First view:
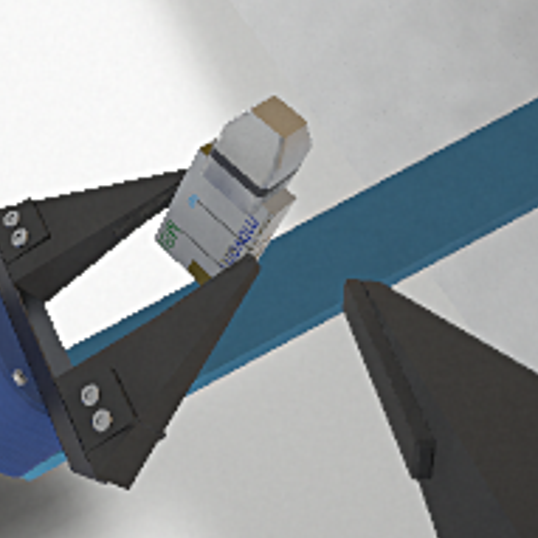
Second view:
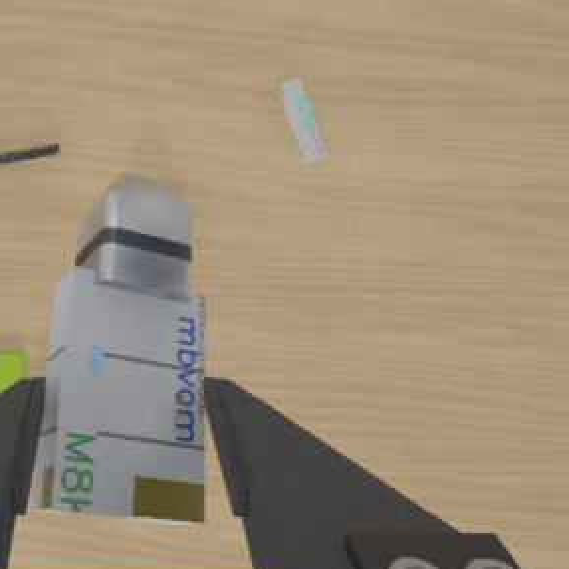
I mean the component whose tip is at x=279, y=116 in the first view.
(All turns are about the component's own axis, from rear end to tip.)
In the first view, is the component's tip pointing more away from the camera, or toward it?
Toward

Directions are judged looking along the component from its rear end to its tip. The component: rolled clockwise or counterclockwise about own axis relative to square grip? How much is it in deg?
22° clockwise

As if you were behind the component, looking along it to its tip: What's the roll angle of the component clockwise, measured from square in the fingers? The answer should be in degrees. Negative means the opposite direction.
22
